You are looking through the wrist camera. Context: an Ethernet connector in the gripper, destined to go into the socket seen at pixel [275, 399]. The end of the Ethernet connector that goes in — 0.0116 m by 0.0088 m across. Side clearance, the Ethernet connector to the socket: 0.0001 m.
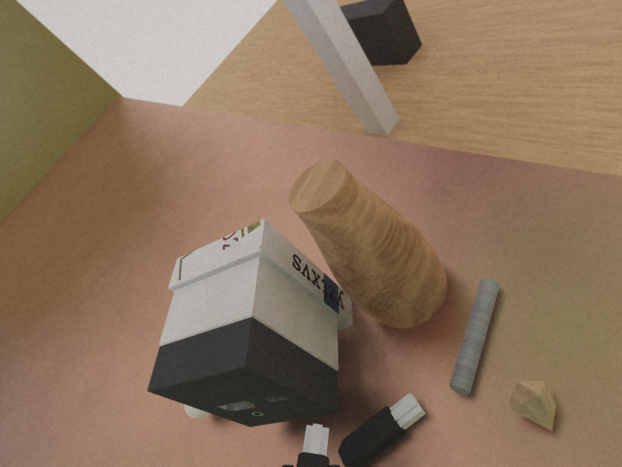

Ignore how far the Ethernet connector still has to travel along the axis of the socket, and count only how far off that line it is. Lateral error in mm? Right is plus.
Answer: 22.7 mm

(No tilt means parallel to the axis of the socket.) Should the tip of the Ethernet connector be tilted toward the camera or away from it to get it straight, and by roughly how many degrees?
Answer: Toward the camera, 15°

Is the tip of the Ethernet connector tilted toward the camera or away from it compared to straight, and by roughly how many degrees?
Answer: Away from the camera, 15°

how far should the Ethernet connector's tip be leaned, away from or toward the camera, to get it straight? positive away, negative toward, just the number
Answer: -15°

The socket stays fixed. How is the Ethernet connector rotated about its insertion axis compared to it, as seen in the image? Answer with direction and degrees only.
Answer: clockwise 33 degrees

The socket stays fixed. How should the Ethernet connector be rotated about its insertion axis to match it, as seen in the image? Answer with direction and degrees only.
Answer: counterclockwise 33 degrees

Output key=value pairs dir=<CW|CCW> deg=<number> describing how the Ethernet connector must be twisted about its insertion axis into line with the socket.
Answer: dir=CCW deg=33

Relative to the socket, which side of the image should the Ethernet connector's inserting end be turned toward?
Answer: Left
